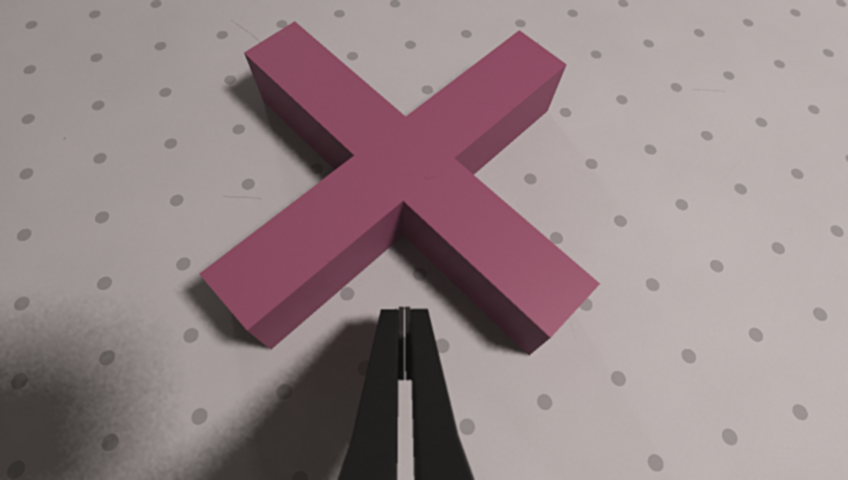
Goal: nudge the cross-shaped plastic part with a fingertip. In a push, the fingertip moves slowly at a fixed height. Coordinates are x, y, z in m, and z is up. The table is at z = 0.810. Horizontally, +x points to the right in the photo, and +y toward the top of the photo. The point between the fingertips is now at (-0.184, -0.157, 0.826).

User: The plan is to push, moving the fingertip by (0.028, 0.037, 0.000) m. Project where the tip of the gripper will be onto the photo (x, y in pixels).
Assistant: (495, 213)

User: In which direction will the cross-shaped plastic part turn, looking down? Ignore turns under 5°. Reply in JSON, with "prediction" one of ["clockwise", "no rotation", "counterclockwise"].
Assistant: {"prediction": "counterclockwise"}
